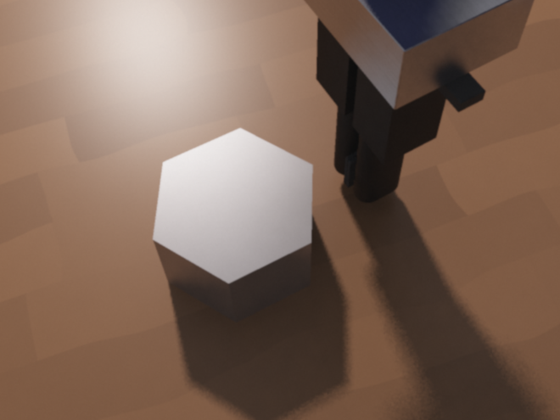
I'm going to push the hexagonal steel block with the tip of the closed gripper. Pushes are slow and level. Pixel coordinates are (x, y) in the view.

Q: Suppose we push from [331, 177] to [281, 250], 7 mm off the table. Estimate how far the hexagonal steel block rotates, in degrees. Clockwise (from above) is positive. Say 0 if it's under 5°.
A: 32
